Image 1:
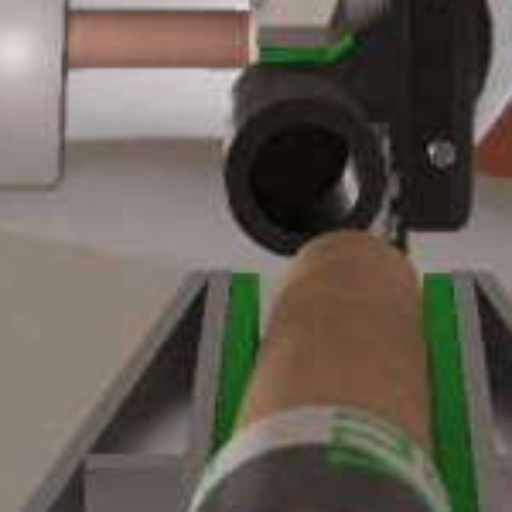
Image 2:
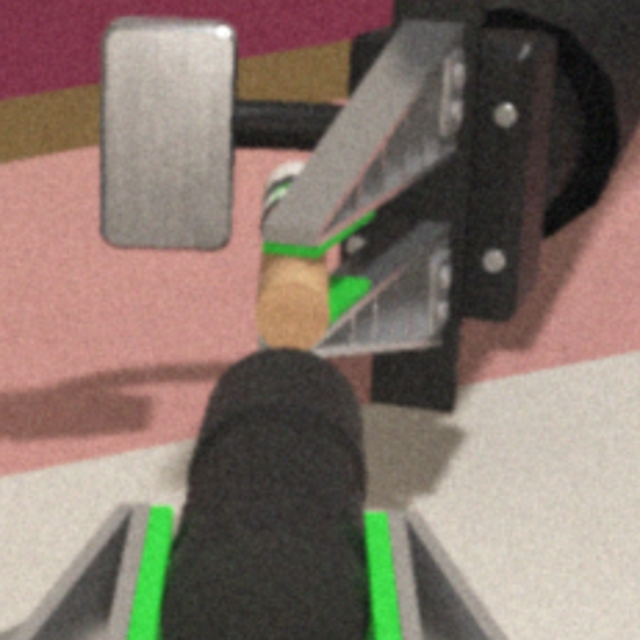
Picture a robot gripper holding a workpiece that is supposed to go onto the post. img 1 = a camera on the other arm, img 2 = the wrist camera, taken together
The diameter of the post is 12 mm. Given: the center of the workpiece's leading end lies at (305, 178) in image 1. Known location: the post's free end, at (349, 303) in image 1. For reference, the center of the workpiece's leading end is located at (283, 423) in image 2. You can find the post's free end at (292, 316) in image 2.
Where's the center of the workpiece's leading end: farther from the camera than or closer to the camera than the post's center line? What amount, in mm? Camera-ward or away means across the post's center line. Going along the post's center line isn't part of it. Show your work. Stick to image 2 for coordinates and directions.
Leading end at (283, 423), post at (292, 316)
Gap along the axis ≈ 65.4 mm
Pushed straight on, it lands at (289, 275)
Its miss has a component of 41.0 px closer to the camera
Scale that way ≈ 6.01 px/mm
Offset = 41.0 / 6.01 = 6.8 mm
=> 6.8 mm closer

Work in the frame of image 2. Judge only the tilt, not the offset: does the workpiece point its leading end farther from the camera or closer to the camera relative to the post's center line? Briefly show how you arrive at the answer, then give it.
Leading end at (283, 423)
50 mm back along its center line: (267, 575)
If it were straight, that would be at (275, 623)
The difference has a component of 46.7 px closer to the camera
At about 10.09 px/mm, that's 46.7 / 10.09 = 4.6 mm
Its back end leans asin(4.6 / 50) = 5° that way, so its leading end points farther from the camera
=> farther

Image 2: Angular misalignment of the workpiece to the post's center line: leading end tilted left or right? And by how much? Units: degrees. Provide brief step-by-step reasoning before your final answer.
Leading end at (283, 423)
50 mm back along its center line: (267, 575)
If it were straight, that would be at (275, 623)
The difference has a component of 8.8 px left
At about 11.17 px/mm, that's 8.8 / 11.17 = 0.8 mm
Its back end leans asin(0.8 / 50) = 1° that way, so its leading end points right
=> 1° right
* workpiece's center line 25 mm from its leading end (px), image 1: (296, 147)
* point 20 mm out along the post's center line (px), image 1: (355, 258)
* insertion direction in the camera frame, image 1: [-0.03, 0.05, -1.00]
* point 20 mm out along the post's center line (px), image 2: (290, 356)
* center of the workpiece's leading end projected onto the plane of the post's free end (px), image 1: (266, 293)
